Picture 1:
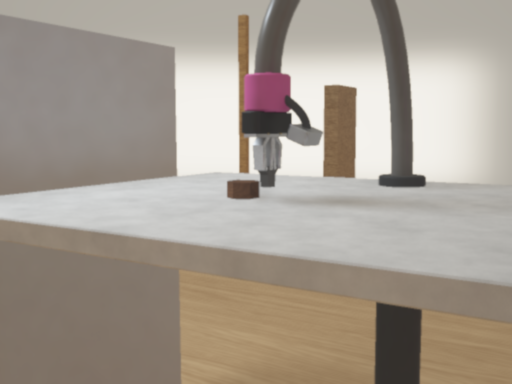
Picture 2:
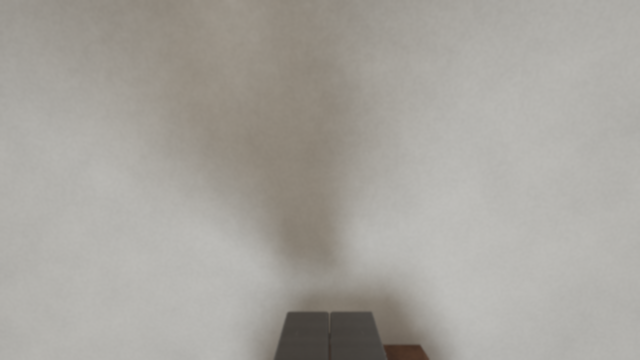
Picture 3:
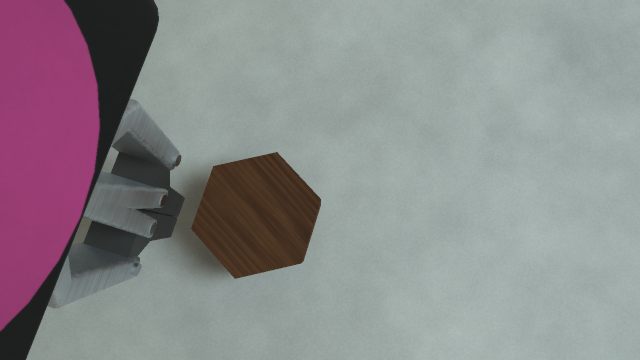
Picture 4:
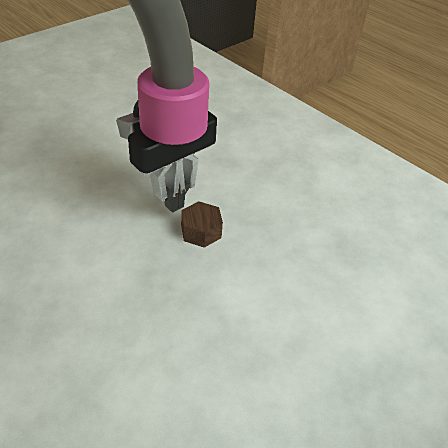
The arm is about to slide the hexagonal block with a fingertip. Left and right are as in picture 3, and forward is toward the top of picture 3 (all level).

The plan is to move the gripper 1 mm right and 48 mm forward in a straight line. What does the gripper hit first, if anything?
Nothing
